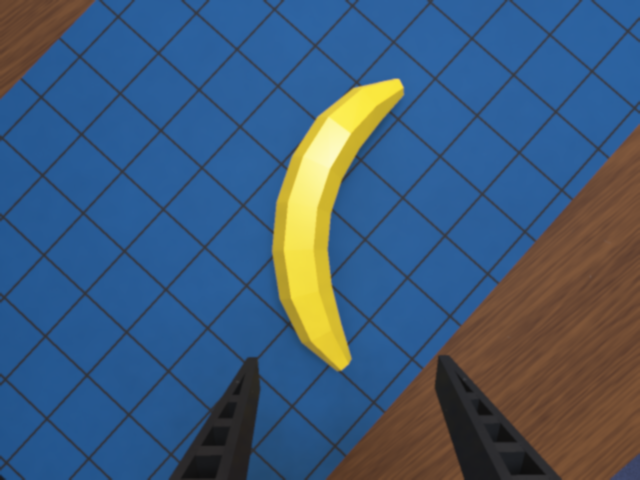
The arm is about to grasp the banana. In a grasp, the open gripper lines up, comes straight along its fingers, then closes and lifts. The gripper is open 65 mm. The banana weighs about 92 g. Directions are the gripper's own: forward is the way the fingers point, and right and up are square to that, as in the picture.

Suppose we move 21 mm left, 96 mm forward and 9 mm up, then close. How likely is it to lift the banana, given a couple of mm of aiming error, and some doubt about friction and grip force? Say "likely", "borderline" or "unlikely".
borderline

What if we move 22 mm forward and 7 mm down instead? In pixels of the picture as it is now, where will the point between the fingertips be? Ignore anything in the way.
(343, 350)

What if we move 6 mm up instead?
(348, 360)
